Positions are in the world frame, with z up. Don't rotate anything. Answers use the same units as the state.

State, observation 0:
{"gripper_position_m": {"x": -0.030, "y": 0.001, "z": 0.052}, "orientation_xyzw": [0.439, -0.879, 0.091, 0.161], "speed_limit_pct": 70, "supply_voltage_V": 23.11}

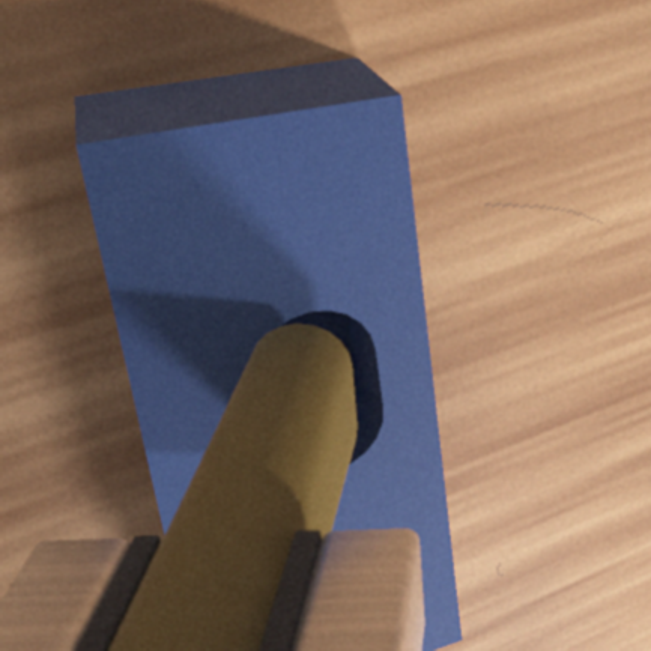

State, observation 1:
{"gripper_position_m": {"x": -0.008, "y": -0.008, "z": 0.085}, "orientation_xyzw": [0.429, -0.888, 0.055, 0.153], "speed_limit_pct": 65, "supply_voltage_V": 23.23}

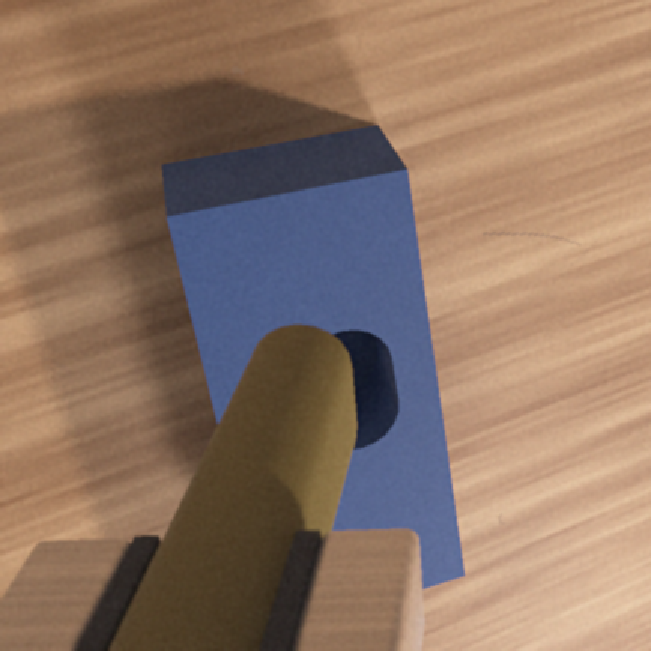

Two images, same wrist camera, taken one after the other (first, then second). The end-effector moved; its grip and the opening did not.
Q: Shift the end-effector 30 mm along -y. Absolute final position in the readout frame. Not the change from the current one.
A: {"x": -0.008, "y": -0.038, "z": 0.085}
